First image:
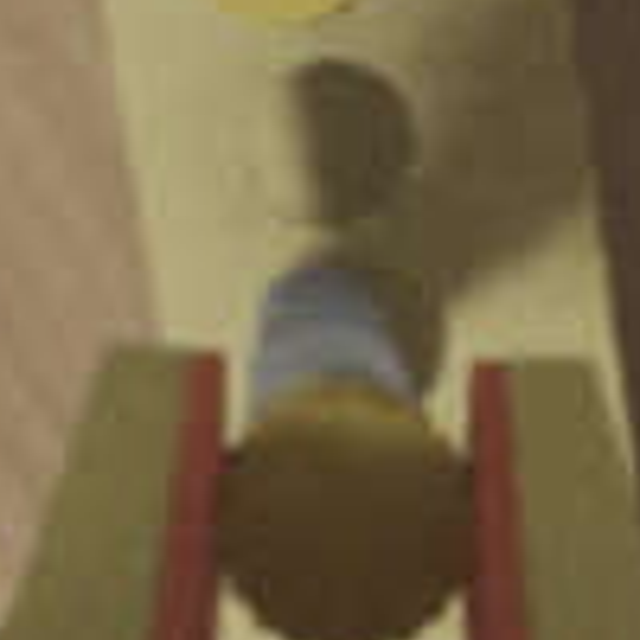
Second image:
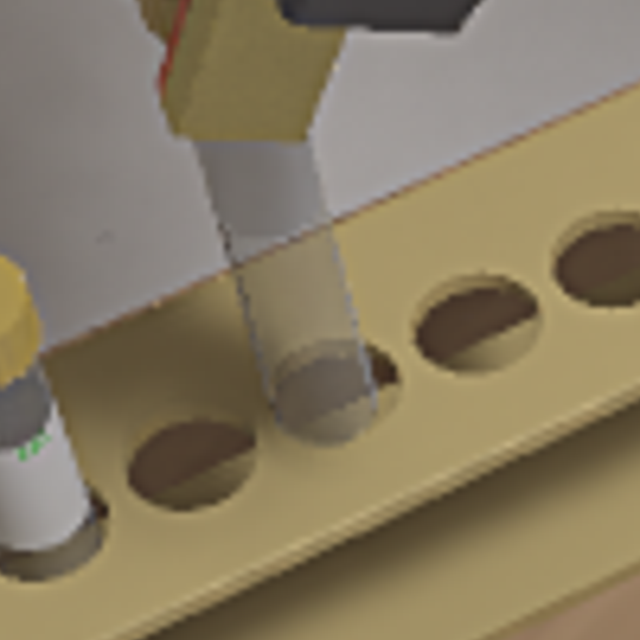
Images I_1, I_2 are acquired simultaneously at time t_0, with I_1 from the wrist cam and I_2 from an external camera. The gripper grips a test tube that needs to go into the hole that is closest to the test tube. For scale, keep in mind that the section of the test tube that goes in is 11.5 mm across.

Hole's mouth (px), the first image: [363, 346]
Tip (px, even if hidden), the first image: [318, 327]
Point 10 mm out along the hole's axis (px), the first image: [364, 366]
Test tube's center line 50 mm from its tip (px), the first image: [336, 455]
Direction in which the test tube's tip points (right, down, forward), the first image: [-0.02, -0.16, 0.99]
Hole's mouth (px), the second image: [335, 390]
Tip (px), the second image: [327, 411]
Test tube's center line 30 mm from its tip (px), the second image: [274, 223]
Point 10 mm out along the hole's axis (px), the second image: [319, 332]
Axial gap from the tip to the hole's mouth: 1.5 mm
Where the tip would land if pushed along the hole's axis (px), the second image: [329, 420]
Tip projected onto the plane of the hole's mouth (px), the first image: [318, 324]
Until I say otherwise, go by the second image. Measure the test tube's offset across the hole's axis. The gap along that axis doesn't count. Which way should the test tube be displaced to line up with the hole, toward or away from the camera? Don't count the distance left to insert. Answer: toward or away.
away
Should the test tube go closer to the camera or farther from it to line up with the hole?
Farther
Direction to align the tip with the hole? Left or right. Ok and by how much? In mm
Right, 1.4 mm
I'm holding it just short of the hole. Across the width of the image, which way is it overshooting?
To the left.
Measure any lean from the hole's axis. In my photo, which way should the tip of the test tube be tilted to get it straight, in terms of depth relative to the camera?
Away from the camera
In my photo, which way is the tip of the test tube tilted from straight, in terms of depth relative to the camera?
Toward the camera
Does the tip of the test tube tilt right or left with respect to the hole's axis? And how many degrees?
0 deg
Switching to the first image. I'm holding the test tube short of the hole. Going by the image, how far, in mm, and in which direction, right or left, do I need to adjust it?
4.0 mm, right
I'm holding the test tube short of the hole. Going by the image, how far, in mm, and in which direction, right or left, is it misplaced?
4.0 mm, left
